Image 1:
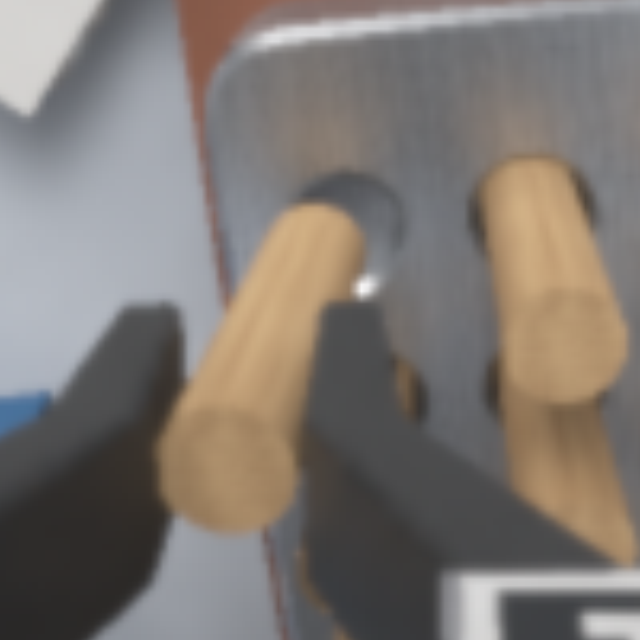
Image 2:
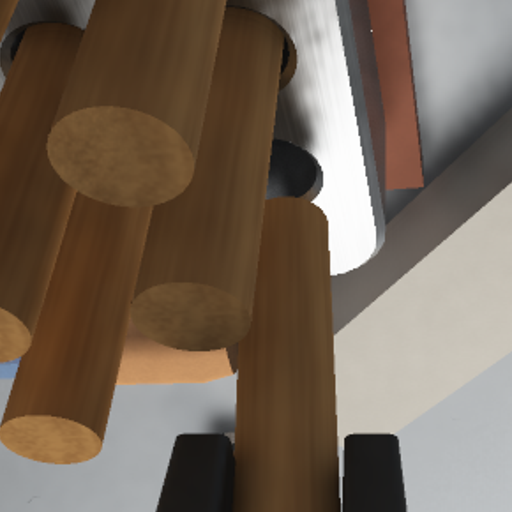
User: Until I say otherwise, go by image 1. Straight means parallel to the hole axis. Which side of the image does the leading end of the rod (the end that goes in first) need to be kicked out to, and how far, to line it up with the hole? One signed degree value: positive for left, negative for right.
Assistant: 4.2°
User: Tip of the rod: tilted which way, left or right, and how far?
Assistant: 4.2° to the right
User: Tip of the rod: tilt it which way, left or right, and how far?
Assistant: 4.2° to the left
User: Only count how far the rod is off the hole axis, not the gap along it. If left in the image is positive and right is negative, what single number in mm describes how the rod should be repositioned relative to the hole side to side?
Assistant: -3 mm
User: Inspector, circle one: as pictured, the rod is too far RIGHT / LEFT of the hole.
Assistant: Left
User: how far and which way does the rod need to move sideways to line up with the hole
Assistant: 3 mm right
